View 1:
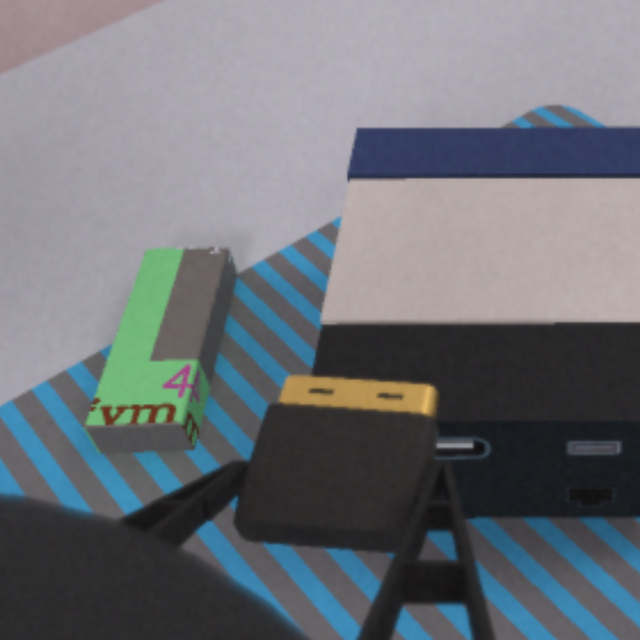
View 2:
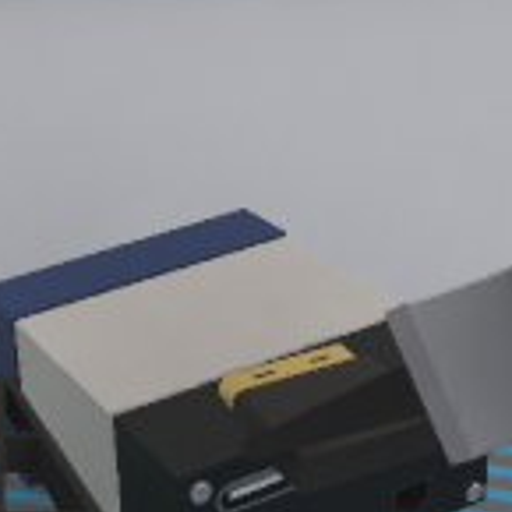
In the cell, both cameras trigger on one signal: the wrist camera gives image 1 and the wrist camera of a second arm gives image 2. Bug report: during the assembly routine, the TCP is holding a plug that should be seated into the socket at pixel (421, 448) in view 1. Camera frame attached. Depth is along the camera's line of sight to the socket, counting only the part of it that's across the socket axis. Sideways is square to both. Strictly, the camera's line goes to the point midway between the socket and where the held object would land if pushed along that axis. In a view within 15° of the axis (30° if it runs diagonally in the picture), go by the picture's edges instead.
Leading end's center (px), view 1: [362, 388]
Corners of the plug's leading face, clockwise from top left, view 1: [283, 373], [437, 384], [440, 403], [290, 392]
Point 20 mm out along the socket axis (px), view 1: [414, 516]
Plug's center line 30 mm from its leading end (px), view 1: [329, 514]
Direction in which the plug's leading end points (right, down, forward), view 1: [0.09, -0.78, 0.62]
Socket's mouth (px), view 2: [276, 480]
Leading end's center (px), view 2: [282, 371]
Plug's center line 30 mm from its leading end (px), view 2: [356, 443]
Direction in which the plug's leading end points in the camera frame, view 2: [-0.33, -0.39, 0.86]
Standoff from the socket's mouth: 13.5 mm
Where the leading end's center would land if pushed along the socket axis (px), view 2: [248, 346]
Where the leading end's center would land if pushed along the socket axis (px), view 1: [369, 340]
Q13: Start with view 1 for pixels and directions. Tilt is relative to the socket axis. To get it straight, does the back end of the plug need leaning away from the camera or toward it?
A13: Toward the camera
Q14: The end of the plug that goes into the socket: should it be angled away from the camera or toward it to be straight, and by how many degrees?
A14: Away from the camera, 4°
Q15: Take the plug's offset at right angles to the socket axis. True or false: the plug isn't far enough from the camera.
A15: True
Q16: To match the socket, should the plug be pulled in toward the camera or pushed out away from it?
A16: Pushed out
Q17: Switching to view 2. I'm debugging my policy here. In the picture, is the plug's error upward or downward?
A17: Upward
